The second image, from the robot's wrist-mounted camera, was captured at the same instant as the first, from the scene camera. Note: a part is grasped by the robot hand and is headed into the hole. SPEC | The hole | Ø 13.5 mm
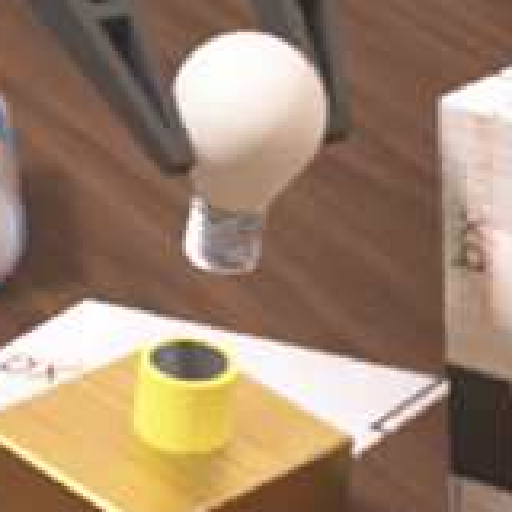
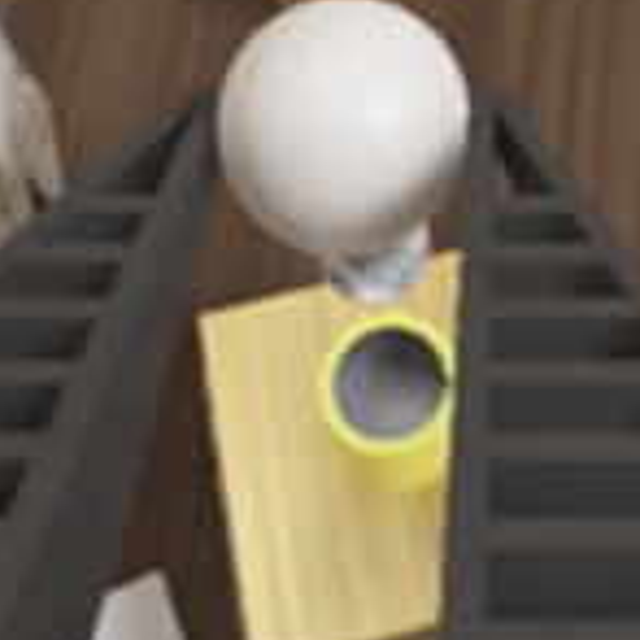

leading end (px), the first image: (220, 255)
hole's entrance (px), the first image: (189, 360)
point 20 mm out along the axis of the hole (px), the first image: (200, 255)
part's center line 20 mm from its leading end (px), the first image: (241, 148)
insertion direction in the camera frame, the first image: [-0.16, 0.81, 0.57]
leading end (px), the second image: (375, 254)
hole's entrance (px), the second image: (389, 382)
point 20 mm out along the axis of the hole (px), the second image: (377, 314)
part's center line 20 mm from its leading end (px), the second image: (352, 158)
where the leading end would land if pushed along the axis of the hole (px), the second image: (388, 336)
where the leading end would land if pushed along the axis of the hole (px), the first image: (208, 376)
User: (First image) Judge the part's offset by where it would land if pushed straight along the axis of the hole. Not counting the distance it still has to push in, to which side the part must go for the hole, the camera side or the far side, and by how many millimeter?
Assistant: To the far side, 4.3 mm.
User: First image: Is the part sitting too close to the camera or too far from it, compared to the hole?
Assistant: Too close
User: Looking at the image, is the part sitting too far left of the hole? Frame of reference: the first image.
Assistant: No
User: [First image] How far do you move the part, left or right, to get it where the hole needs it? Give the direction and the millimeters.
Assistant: 3.2 mm left
